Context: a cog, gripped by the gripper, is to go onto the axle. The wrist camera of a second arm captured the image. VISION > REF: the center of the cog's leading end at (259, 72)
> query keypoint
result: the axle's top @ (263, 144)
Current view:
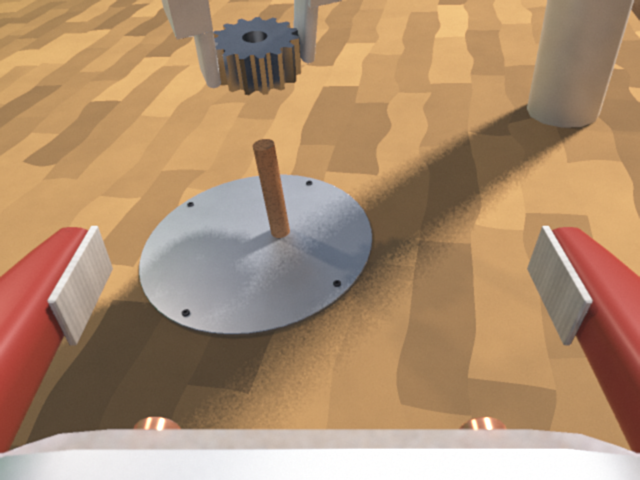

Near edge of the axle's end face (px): (264, 150)
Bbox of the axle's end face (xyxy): [252, 138, 274, 150]
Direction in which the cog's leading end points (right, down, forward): [0.02, 0.67, 0.75]
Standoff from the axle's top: 37.3 mm
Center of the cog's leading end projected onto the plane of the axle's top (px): (269, 129)

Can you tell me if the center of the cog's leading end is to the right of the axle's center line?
Yes

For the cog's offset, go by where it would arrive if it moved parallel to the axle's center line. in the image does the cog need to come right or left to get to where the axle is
left

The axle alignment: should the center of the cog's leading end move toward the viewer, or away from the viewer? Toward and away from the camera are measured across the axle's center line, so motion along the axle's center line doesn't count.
Toward

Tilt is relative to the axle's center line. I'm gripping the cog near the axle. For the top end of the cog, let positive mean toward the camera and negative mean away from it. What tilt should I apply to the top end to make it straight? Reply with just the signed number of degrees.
-7

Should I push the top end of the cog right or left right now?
Left

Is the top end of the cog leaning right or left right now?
Right
